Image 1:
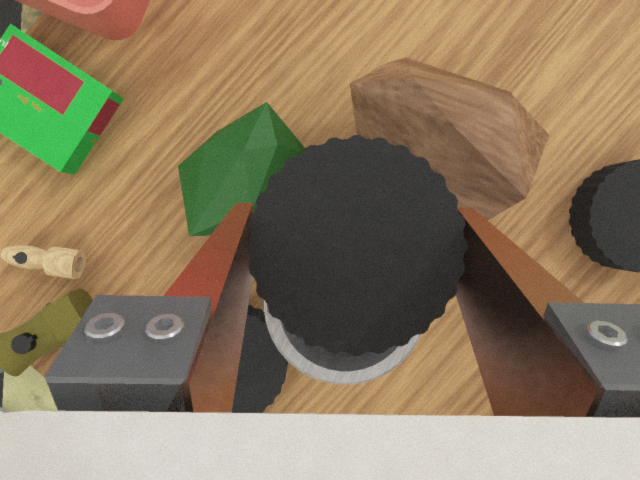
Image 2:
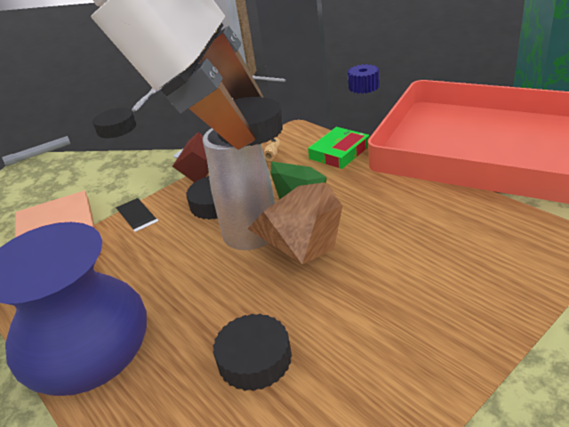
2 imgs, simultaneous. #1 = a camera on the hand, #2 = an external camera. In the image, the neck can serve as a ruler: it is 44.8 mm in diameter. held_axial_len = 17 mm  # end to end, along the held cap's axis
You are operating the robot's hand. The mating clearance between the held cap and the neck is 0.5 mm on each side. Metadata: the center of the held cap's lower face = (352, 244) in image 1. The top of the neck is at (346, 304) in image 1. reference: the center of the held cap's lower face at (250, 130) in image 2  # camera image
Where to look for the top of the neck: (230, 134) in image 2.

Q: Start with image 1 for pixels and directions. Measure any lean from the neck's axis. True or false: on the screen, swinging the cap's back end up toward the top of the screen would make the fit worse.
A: True
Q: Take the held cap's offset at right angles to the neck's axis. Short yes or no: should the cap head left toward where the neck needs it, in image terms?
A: Yes
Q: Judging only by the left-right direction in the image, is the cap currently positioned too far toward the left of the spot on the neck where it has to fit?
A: No
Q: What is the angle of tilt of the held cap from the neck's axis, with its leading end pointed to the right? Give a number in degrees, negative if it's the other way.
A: 1
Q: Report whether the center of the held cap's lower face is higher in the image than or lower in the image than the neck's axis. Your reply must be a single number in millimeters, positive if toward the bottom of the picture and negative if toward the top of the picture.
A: -16
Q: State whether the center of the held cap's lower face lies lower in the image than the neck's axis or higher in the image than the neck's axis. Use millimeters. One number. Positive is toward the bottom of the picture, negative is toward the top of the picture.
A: -16
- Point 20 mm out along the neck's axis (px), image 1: (352, 320)
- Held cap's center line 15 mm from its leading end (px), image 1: (356, 245)
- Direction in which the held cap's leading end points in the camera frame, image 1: [0.00, -0.01, 1.00]
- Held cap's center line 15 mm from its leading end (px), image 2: (247, 112)
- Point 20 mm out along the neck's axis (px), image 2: (225, 110)
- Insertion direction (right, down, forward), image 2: [0.12, 0.80, 0.59]
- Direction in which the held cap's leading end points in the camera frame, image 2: [0.09, 0.81, 0.57]
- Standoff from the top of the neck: 2 mm
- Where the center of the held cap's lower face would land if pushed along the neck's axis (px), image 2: (250, 133)
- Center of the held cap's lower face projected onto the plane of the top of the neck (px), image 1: (351, 243)
